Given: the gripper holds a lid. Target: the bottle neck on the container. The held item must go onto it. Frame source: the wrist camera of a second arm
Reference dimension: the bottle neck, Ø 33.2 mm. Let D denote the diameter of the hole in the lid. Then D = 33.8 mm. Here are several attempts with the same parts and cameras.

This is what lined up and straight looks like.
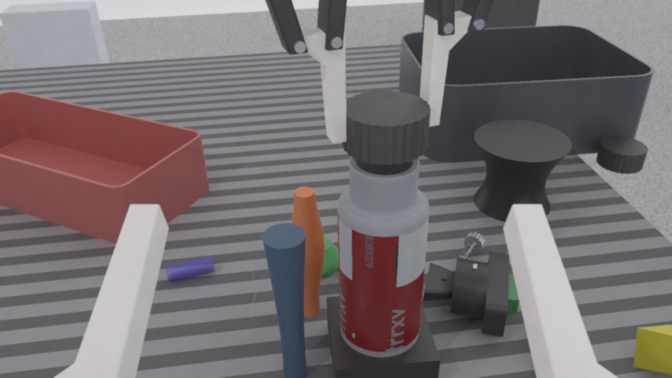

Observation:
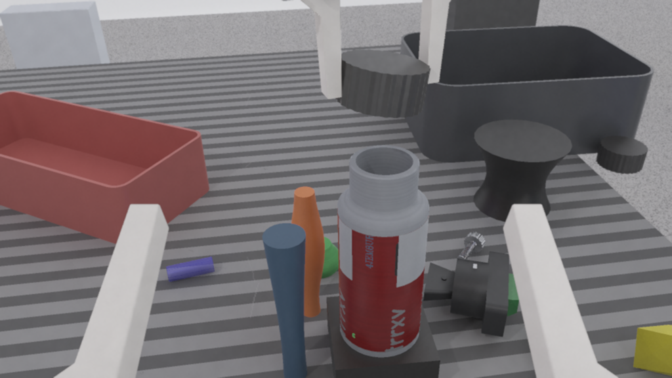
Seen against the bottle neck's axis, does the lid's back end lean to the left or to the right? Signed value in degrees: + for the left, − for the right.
-7
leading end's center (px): (378, 102)

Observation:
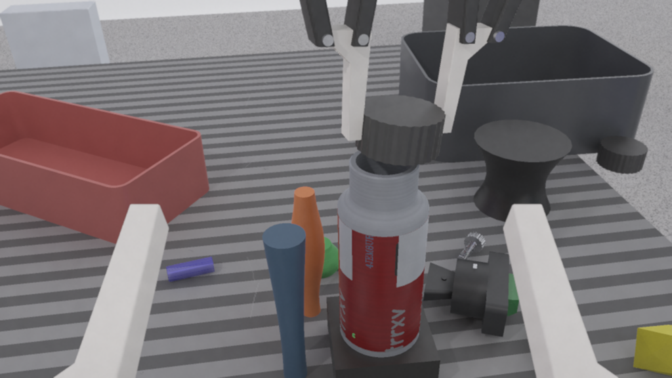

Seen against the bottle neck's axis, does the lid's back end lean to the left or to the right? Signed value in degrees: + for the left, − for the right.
-5
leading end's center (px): (397, 146)

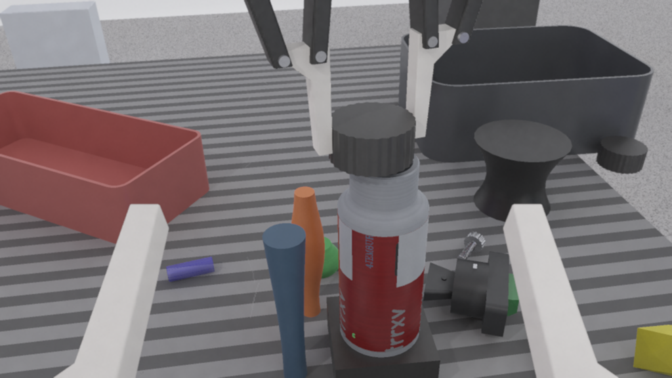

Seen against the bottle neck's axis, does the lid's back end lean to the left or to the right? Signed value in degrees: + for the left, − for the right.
0
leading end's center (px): (371, 155)

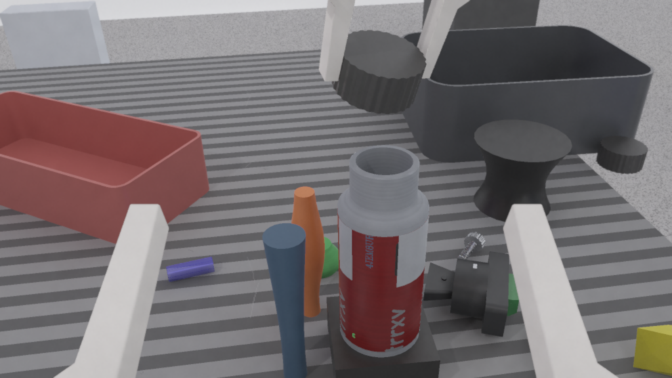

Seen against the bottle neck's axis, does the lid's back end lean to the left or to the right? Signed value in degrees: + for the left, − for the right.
-12
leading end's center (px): (373, 87)

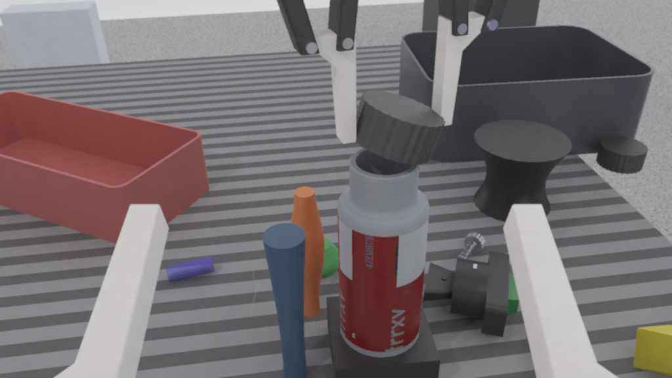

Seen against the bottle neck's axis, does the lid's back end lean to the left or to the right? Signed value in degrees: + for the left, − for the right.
-17
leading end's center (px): (390, 144)

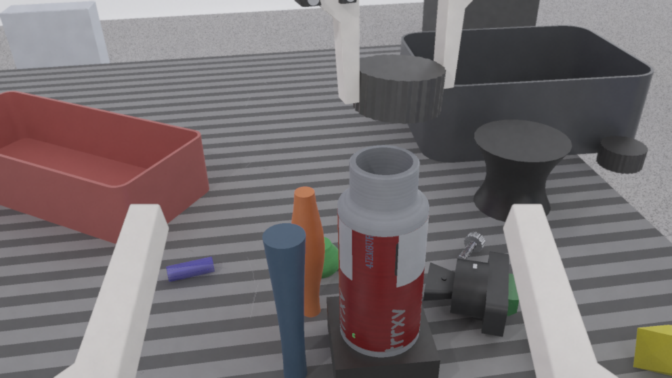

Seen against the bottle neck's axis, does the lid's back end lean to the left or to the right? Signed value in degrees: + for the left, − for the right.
-3
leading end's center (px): (396, 107)

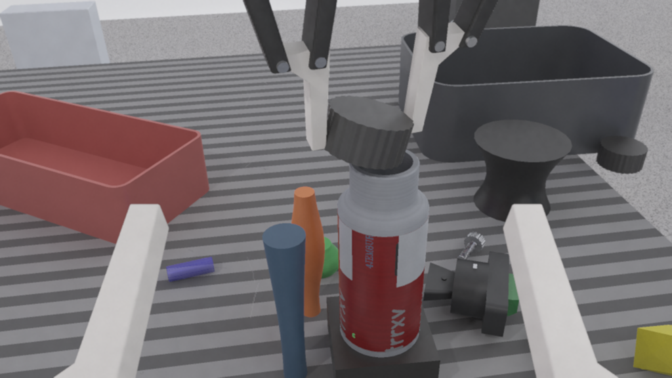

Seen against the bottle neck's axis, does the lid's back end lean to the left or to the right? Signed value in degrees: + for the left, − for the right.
-14
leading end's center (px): (361, 149)
